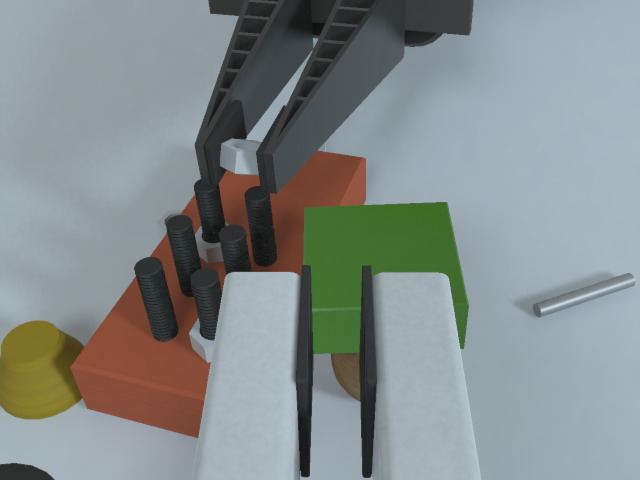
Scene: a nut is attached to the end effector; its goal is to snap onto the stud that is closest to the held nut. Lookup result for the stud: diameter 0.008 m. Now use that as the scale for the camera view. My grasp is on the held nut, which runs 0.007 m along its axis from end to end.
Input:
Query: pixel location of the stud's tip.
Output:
[257, 193]

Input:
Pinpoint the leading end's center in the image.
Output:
[244, 167]

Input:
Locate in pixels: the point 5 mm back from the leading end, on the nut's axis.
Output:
[246, 151]

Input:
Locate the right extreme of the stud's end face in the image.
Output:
[269, 191]

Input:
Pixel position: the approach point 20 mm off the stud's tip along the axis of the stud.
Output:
[249, 138]

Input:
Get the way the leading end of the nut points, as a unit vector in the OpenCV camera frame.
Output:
[-0.14, 0.92, 0.37]

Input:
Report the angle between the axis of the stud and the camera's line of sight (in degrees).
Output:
53 degrees

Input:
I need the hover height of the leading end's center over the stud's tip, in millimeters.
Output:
11 mm

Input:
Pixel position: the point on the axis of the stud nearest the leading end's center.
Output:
[253, 164]

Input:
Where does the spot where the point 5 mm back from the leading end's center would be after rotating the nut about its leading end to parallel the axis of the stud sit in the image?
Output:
[242, 153]

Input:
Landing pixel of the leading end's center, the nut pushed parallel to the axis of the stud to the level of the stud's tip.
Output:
[248, 196]

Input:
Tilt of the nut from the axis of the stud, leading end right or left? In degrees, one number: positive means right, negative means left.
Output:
-13

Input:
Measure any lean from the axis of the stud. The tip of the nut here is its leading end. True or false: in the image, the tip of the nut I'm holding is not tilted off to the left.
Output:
False

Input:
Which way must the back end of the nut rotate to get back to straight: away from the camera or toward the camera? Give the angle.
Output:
Toward the camera, 17°

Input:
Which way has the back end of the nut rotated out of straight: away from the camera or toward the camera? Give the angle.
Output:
Away from the camera, 17°
